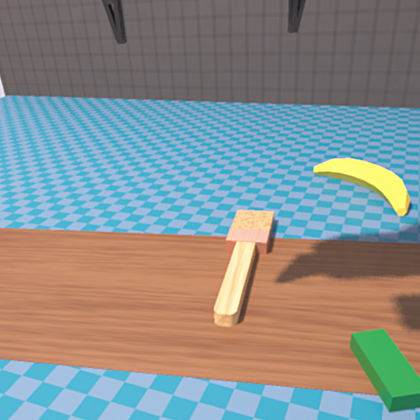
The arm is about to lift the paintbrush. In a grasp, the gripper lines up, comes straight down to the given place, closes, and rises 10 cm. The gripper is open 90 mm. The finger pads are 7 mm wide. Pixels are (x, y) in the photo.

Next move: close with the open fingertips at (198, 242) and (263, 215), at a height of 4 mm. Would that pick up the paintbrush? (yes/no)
no
